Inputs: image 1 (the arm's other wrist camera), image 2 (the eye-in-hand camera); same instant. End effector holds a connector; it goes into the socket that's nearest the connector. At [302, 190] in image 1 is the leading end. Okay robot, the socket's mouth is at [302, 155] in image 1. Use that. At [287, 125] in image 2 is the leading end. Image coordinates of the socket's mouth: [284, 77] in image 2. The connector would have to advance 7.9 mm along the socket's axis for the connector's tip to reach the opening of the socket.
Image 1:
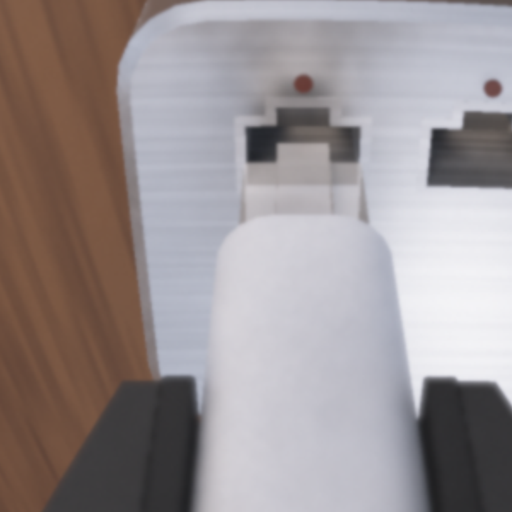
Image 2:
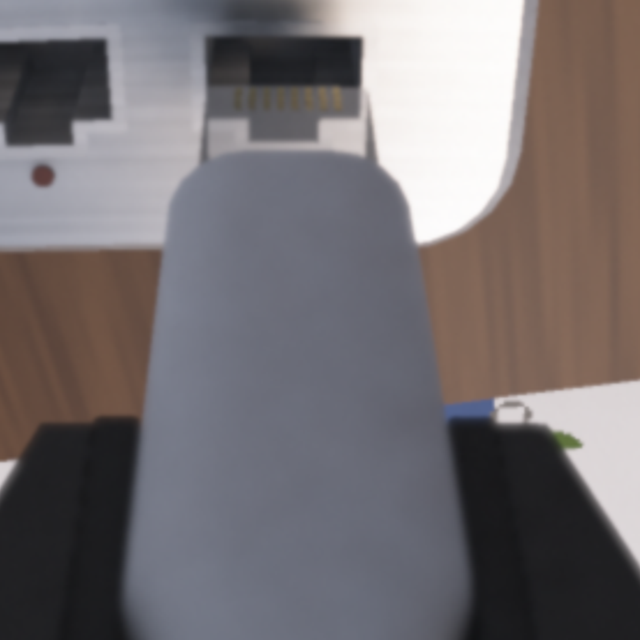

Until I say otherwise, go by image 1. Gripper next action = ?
It's lined up and straight, so guide it straight in.

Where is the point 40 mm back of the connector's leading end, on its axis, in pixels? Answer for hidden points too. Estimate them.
[309, 485]

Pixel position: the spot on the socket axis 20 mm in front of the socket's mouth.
[305, 257]

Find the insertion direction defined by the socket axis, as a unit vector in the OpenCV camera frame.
[0.00, -0.68, 0.73]

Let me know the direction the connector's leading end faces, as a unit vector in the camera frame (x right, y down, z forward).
[0.00, -0.68, 0.73]

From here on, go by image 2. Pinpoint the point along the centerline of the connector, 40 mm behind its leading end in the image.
[295, 514]

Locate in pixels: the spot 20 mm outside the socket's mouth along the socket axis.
[287, 209]

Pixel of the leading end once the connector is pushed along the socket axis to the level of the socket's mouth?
[285, 79]

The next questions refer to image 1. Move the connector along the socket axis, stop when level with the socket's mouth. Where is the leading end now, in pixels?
[301, 154]
